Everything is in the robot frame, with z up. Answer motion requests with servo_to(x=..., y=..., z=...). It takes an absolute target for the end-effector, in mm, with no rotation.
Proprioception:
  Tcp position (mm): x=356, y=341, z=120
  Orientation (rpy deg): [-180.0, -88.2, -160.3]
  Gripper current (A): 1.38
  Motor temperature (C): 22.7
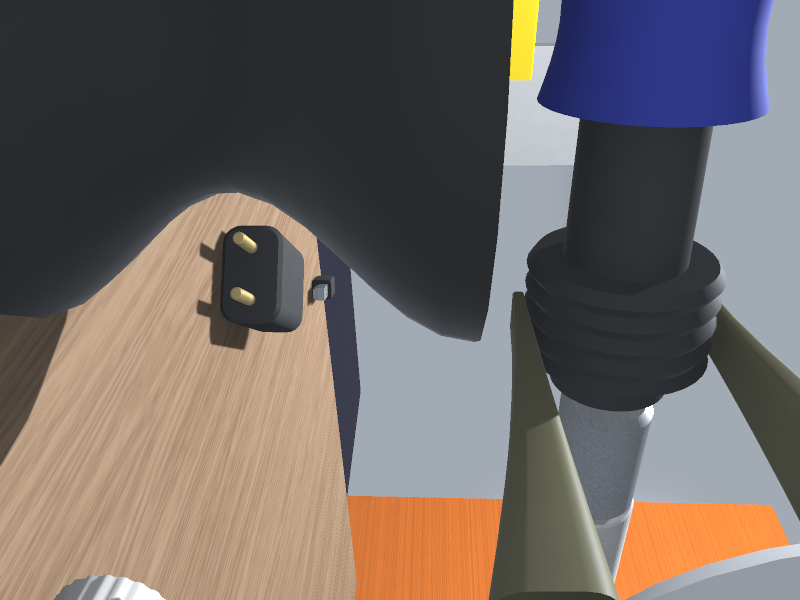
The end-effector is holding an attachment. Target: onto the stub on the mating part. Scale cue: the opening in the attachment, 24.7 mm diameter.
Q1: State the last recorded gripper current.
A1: 1.38 A
